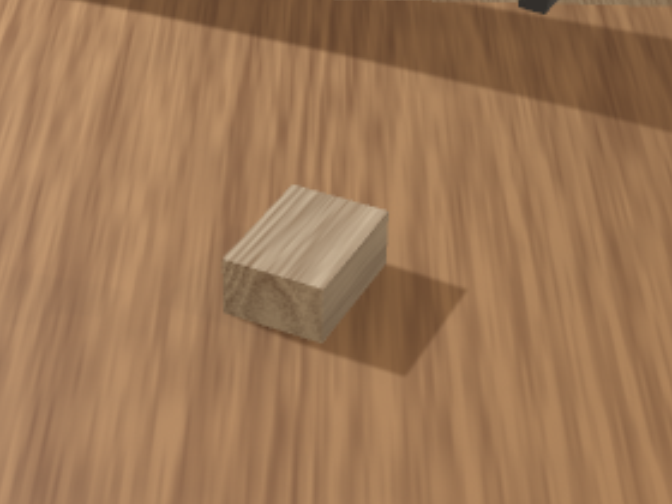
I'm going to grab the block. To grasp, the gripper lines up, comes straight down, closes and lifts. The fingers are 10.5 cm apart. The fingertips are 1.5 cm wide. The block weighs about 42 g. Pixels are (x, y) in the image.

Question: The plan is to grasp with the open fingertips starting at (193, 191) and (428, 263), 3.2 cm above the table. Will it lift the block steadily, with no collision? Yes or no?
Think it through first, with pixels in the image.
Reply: Way in: clear.
Between the pads: nothing. They close 0.6 cm short of it.
Answer: No
